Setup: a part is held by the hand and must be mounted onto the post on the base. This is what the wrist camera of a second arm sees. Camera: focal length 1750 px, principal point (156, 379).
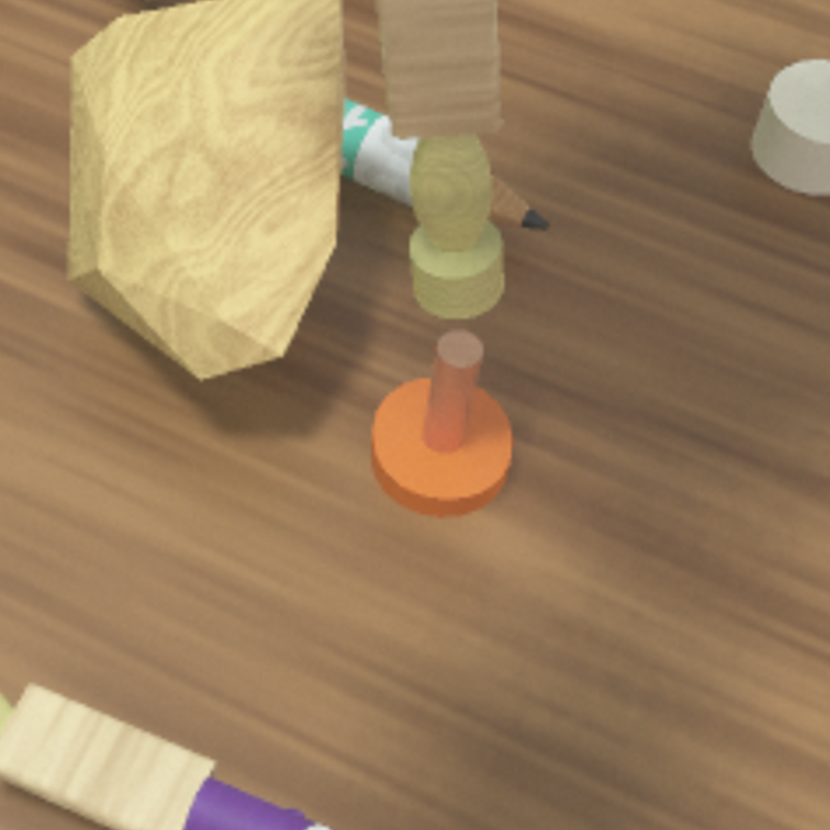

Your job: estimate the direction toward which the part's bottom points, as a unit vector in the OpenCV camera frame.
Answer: [0.18, 0.62, 0.76]
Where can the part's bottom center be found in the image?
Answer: (458, 286)
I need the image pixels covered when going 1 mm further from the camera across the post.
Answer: 4.8
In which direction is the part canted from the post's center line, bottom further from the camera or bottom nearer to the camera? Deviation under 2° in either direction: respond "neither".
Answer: neither
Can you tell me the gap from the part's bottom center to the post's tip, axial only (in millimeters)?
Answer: 14.4
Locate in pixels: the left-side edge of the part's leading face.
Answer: (414, 284)
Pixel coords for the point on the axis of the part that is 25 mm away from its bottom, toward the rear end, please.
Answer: (449, 174)
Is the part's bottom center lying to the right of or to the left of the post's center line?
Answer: Left
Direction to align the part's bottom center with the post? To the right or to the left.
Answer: Right
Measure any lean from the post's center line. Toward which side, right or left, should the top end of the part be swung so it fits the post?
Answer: right
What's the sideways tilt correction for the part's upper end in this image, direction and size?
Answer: Right, 10°
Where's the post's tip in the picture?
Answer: (460, 348)
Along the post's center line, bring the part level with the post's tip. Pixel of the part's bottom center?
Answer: (448, 341)
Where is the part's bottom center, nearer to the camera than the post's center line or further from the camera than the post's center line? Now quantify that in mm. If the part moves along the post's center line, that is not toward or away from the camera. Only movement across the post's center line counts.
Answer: 1.1 mm further
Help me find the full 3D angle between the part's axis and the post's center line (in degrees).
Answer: 10
